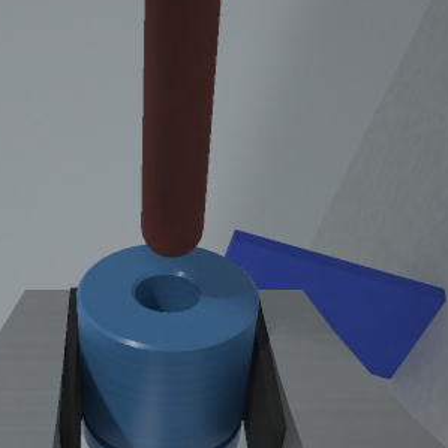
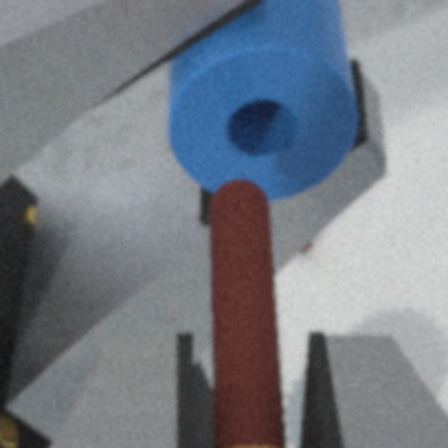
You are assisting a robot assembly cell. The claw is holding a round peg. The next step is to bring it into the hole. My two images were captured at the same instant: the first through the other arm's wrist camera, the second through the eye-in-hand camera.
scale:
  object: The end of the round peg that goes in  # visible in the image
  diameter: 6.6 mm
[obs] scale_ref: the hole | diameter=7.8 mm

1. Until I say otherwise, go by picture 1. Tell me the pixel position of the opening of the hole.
(167, 290)

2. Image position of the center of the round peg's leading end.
(171, 252)

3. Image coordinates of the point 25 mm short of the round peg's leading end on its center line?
(182, 13)

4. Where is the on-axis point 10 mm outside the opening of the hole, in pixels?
(171, 216)

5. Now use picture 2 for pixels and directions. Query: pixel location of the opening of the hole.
(262, 131)

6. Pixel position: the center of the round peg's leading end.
(238, 190)

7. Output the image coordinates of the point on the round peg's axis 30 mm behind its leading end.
(248, 399)

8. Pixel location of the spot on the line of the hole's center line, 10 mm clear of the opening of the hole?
(267, 189)

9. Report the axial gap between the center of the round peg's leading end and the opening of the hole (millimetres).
8 mm

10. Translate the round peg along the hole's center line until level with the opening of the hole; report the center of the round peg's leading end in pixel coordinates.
(236, 146)

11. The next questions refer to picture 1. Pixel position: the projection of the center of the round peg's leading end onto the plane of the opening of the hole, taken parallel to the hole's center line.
(168, 308)

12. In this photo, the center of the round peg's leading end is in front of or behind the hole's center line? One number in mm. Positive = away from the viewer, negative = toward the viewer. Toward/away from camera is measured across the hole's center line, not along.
-4

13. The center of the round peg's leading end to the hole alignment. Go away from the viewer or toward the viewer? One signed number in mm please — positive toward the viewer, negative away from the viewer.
-4

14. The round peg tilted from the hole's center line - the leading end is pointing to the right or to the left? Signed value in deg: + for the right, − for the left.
0
